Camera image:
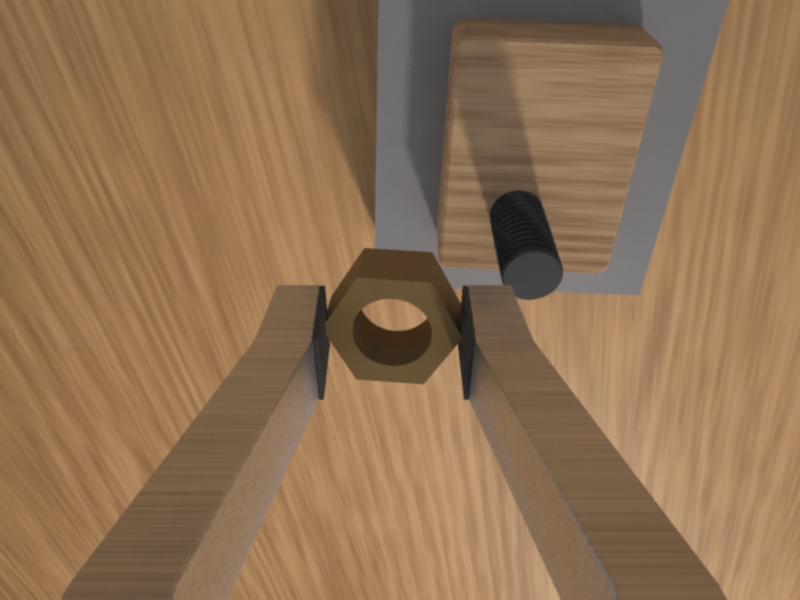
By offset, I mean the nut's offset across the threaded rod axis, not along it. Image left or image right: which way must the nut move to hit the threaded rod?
Image right
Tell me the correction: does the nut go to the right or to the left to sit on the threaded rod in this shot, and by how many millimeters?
To the right, 32.7 millimeters
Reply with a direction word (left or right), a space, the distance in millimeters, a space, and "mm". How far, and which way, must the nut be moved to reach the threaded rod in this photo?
right 32.7 mm
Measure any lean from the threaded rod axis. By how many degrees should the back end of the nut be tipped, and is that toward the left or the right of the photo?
2°, toward the right.
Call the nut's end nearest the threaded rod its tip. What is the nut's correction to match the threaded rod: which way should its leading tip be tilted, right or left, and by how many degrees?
Left, 2 degrees
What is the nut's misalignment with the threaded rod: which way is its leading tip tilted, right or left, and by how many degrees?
Right, 2 degrees
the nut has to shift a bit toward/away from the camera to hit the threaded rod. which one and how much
away, 10.8 mm
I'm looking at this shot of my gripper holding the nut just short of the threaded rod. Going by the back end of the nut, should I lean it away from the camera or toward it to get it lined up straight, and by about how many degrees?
Away from the camera, 6°
